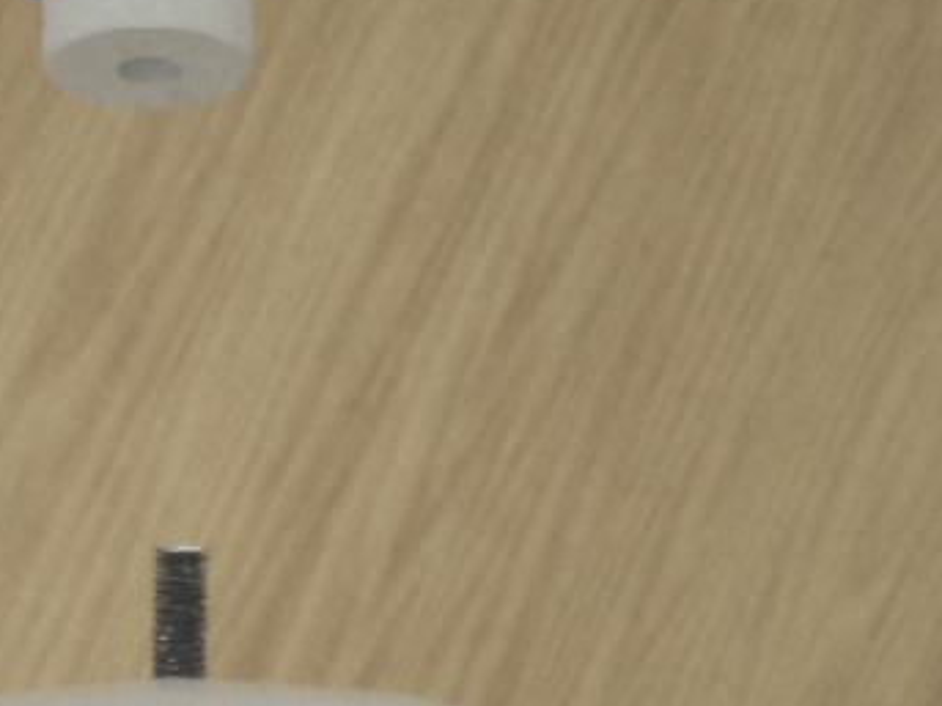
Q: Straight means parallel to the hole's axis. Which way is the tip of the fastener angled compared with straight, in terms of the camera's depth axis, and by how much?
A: Toward the camera, 5.9°
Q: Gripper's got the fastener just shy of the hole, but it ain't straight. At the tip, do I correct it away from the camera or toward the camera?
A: Away
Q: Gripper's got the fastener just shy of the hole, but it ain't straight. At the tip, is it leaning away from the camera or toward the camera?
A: Toward
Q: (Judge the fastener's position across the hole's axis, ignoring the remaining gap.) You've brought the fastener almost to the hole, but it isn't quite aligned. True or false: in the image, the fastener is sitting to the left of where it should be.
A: False
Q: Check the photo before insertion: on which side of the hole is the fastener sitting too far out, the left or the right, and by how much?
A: The right, 2.6 mm
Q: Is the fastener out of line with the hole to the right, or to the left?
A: right
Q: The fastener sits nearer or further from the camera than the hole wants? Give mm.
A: Nearer, 2.1 mm.
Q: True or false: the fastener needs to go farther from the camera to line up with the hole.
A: True
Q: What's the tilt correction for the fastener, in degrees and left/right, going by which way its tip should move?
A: 1.9° left
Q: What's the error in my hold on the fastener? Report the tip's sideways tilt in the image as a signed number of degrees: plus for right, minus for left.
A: 1.9°
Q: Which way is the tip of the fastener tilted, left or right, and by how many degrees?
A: Right, 1.9 degrees
